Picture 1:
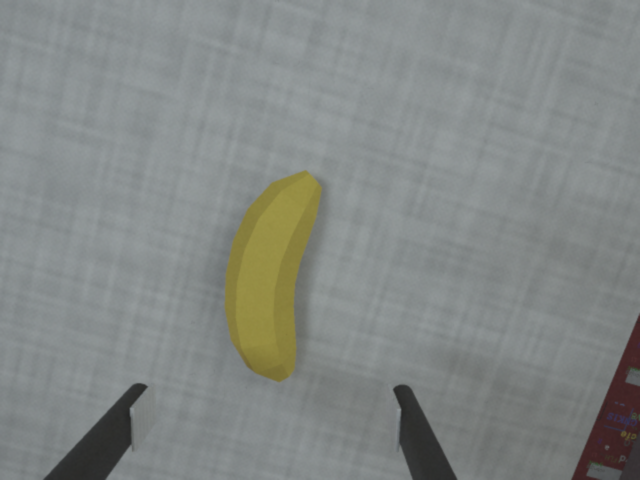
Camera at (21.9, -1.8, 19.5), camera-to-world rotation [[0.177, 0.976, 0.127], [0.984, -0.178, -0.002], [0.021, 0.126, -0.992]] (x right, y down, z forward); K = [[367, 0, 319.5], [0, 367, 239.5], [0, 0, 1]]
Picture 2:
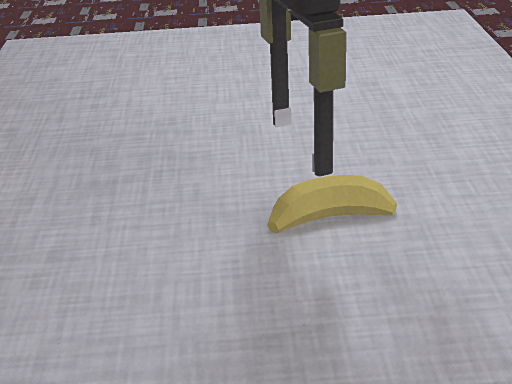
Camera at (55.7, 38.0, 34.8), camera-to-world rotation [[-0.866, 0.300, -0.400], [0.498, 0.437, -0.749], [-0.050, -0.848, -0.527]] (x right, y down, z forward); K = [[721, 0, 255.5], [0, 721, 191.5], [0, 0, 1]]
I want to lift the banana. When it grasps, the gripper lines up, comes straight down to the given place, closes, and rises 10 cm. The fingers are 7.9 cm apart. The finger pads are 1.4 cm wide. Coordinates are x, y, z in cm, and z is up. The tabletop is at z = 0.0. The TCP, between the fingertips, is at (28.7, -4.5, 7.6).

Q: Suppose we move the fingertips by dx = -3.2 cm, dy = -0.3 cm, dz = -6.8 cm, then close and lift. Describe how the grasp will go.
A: It's held firmly, and lifts cleanly.

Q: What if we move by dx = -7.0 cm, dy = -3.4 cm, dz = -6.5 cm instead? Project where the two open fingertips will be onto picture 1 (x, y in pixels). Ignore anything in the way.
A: (109, 209) and (270, 211)

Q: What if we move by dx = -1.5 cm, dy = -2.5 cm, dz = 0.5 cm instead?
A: (62, 380) and (307, 382)
